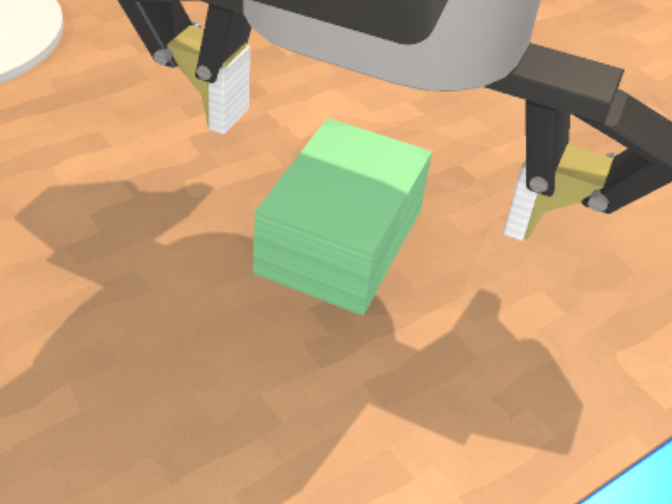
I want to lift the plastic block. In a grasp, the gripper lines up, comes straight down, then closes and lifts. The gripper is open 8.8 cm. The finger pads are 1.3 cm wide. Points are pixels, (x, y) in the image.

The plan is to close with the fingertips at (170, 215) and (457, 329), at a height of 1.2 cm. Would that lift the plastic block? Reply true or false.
true
